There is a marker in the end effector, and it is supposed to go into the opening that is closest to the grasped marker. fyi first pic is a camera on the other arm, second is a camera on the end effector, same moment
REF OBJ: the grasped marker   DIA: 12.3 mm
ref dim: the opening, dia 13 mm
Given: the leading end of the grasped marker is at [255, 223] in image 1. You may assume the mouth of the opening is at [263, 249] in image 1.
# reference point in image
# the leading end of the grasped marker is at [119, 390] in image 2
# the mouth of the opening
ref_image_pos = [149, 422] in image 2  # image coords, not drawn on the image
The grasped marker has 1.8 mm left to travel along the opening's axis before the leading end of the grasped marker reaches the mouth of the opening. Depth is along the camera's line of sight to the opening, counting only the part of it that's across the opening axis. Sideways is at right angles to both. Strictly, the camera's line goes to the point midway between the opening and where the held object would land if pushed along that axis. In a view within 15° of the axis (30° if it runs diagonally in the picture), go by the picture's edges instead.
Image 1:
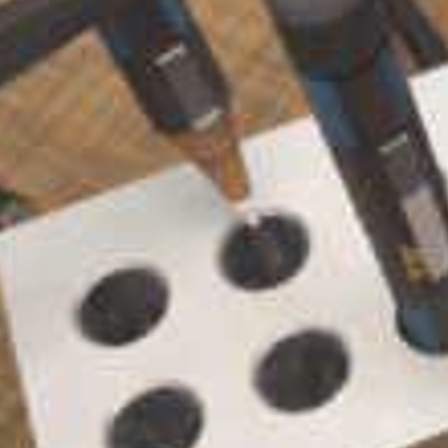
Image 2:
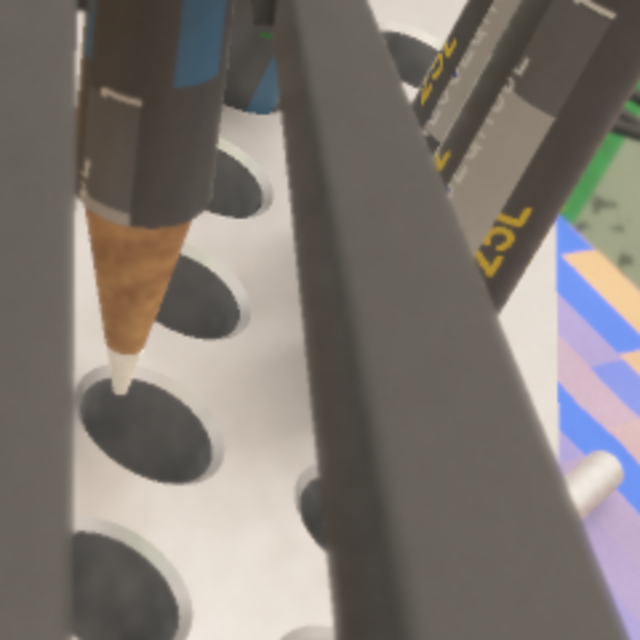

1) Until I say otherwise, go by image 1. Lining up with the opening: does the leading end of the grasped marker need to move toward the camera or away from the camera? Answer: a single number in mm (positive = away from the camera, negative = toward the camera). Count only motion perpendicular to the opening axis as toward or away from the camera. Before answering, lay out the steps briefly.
Image 1: lower end at [255, 223], opening at [263, 249]
Image 2: lower end at [119, 390], opening at [149, 422]
Let g be the gap along the axis, d the offset away from image 1's camera, and s the offset to the right in image 1
s ≈ 0.7 mm
In image 1 it looks 4.0 mm out along the axis: 0.58 g + 0.81 d = 4.0
In image 2 it looks 1.2 mm out along the axis: 0.78 g - 0.17 d + 0.6 s = 1.2
Solving: g = 1.8 mm, d = 3.7 mm
Answer: -3.7
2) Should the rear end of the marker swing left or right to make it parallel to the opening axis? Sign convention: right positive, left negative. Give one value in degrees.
1
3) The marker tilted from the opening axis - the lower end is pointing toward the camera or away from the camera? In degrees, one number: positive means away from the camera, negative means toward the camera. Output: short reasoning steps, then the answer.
If it were straight, the marker would be seen about 36° from end-on
It's seen about 53° from end-on
Its rear end leans 53 - 36 = 17° away from the camera, so its lower end points toward the camera
Answer: -17
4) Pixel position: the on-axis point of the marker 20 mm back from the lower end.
[201, 124]
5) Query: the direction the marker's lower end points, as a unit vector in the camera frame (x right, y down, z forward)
[0.23, 0.74, 0.63]
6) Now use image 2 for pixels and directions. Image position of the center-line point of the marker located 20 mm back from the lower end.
[137, 218]
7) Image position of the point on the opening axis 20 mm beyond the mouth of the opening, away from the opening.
[231, 263]
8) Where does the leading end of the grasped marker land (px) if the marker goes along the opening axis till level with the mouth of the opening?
[113, 404]
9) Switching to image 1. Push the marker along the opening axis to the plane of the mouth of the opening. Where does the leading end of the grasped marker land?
[258, 229]
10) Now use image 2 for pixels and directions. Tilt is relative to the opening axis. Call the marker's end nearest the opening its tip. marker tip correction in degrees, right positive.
-15
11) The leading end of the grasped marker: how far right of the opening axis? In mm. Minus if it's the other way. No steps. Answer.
-3.7
